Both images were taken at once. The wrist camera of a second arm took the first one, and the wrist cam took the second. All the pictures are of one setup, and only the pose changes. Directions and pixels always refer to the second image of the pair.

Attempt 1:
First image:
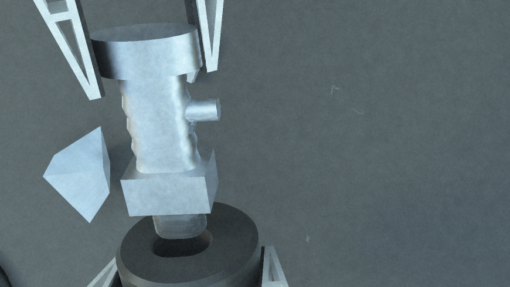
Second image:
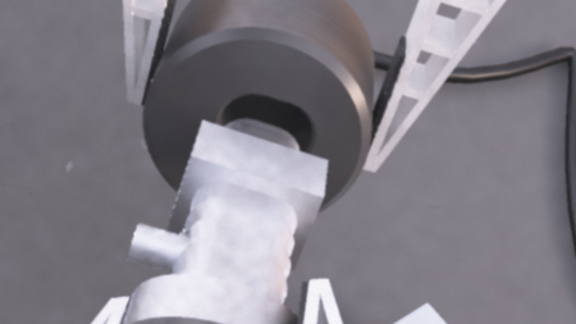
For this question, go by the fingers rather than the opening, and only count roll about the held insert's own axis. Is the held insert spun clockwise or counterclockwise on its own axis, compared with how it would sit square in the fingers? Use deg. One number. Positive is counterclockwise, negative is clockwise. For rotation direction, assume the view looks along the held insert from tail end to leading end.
-26

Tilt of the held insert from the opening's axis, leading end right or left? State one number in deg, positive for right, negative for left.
0

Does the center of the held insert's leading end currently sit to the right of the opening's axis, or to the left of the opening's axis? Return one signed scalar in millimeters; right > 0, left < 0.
-1

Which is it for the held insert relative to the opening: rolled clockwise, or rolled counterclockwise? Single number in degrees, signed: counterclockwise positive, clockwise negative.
-2

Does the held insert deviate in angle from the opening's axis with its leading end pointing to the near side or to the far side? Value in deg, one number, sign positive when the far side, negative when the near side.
0

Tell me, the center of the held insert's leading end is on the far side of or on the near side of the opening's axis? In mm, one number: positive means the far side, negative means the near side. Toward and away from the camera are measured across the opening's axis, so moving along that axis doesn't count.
2

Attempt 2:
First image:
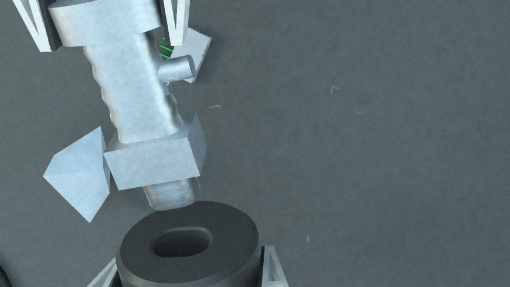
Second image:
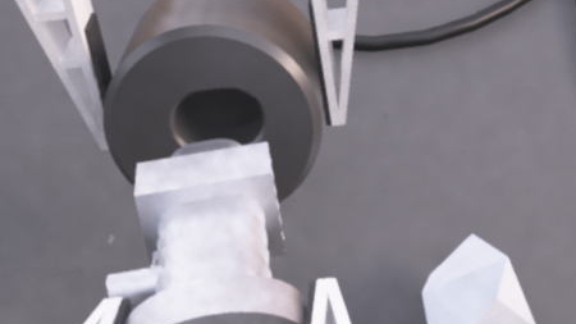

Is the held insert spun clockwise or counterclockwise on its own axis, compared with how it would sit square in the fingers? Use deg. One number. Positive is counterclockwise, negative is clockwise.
0

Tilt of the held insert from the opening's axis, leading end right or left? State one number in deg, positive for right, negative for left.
-7

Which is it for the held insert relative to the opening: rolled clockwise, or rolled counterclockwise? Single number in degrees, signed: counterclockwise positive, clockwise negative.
0

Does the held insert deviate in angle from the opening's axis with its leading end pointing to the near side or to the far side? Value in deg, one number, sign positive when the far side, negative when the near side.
3

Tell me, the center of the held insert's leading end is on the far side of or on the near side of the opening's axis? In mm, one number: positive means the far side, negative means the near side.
2

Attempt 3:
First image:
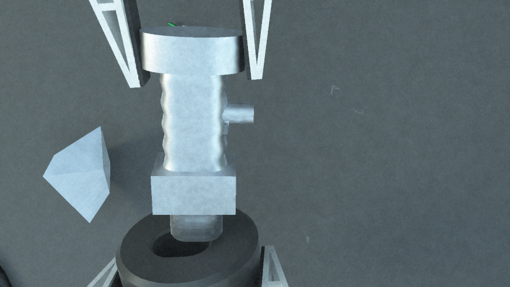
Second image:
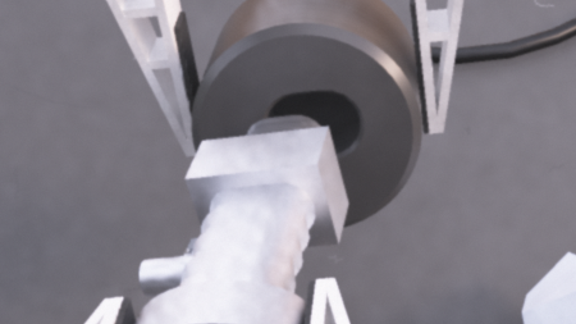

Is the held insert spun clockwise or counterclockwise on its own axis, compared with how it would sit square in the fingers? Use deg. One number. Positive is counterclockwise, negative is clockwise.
5

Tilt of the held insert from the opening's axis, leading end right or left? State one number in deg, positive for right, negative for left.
5

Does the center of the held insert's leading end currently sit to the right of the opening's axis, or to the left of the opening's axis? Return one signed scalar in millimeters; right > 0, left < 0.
-5

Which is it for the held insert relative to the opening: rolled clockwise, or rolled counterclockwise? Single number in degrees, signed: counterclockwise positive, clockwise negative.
5

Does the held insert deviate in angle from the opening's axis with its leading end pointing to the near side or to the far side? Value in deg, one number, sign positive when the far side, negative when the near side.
-8

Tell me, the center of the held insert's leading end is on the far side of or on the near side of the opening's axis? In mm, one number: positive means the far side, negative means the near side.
3
